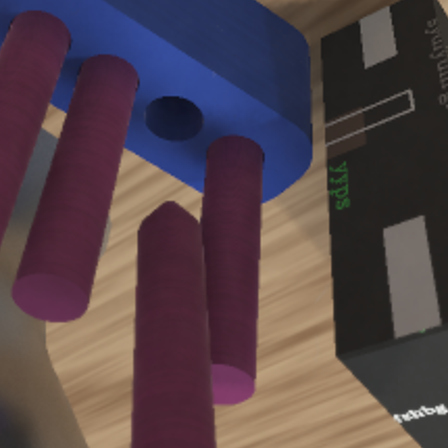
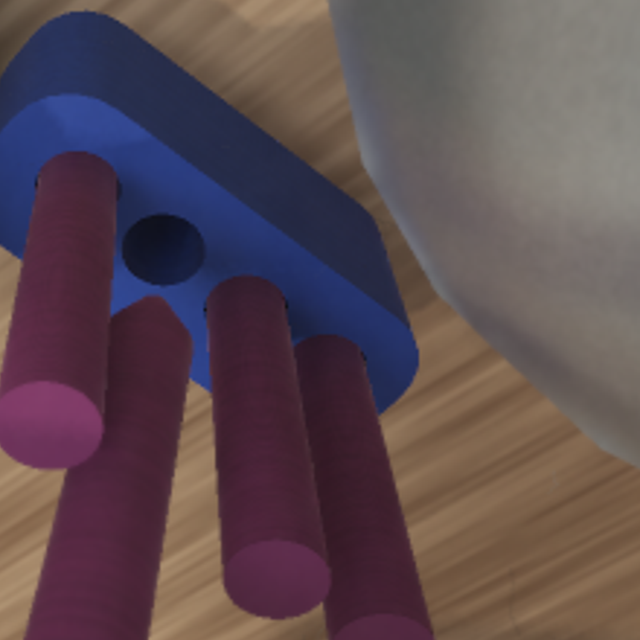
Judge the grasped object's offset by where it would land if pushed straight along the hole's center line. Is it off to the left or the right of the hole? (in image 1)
right
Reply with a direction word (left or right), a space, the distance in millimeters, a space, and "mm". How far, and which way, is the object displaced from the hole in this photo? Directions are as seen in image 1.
right 2 mm
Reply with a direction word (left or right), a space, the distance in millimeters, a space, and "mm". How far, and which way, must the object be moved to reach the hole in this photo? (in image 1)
left 2 mm
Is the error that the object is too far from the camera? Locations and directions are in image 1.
Yes
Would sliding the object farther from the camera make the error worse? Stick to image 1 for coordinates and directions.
Yes
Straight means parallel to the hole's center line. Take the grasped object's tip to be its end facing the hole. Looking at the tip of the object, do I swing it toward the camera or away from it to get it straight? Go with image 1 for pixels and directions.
Toward
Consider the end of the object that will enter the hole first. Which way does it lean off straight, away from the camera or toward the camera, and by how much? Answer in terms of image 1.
Away from the camera, 8.6°
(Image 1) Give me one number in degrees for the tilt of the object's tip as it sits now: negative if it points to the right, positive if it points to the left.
+6.1°
